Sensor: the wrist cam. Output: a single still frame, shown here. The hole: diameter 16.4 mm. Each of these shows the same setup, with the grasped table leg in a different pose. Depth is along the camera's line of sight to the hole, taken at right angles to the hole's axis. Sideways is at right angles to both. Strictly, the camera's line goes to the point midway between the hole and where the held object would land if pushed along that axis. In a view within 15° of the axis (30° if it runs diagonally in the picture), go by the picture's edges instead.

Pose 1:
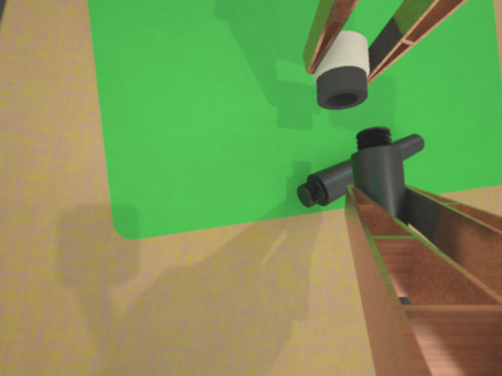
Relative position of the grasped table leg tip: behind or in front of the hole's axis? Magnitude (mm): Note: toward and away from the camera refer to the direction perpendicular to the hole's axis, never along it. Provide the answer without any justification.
In front, 5.9 mm
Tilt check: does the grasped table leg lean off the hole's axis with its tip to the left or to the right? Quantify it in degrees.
Left, 2.4 degrees
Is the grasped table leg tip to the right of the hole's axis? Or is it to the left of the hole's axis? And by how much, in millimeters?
Right, 13.4 mm
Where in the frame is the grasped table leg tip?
(372, 132)
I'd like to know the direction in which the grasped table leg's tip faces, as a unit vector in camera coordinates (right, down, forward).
[-0.03, -0.98, 0.20]

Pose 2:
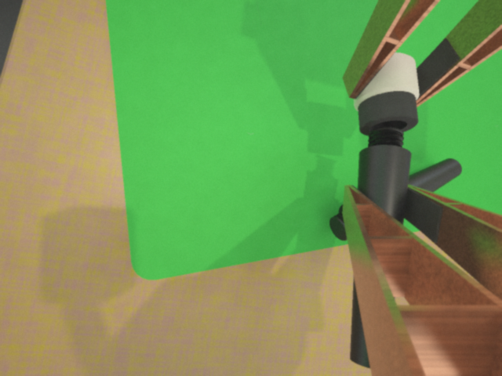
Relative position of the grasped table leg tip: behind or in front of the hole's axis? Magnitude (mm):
Behind, 2.0 mm
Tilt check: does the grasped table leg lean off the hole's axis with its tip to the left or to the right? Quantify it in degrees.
Right, 8.2 degrees
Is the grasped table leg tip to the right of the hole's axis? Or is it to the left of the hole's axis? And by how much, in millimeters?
Left, 1.1 mm
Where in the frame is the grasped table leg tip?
(386, 133)
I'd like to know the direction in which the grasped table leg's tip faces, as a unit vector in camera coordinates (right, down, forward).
[0.17, -0.96, 0.22]

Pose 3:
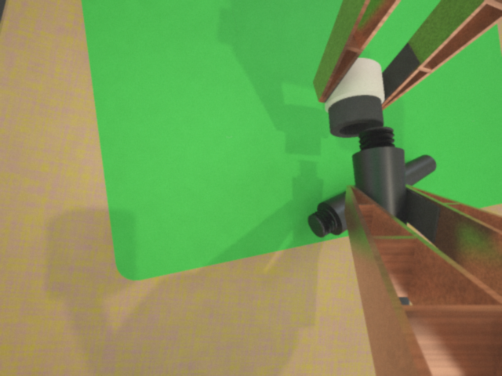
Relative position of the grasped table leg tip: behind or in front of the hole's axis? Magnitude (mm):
In front, 3.6 mm
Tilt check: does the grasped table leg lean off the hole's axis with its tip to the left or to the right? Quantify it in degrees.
Right, 1.8 degrees
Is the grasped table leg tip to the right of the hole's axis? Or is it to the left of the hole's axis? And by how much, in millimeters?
Right, 8.6 mm
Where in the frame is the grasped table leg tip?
(375, 131)
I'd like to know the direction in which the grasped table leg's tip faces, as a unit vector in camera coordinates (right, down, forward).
[-0.01, -0.99, 0.16]
